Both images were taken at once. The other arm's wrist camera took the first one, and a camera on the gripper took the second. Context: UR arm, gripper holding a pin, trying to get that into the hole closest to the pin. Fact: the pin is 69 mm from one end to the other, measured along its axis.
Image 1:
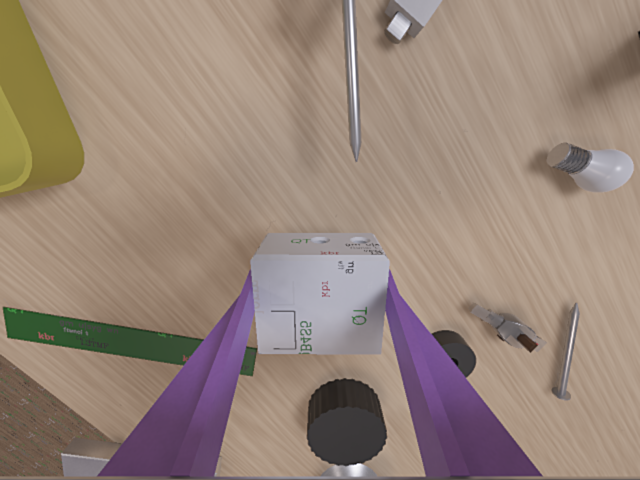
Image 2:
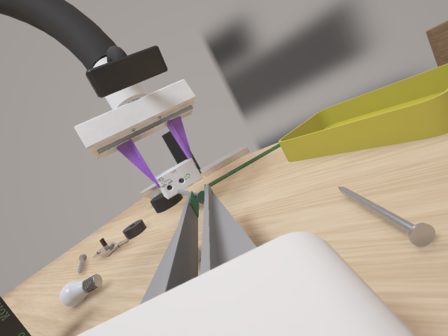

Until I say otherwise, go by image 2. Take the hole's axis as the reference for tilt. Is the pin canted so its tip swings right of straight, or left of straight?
Left
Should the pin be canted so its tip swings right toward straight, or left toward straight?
Right
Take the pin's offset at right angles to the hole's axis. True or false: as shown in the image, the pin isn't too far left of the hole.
True
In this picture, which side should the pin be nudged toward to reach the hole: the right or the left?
It should be nudged toward the left.
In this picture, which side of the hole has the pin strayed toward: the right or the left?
It has strayed toward the right.
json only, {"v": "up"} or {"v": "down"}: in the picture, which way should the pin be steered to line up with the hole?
{"v": "up"}
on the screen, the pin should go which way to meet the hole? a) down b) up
b
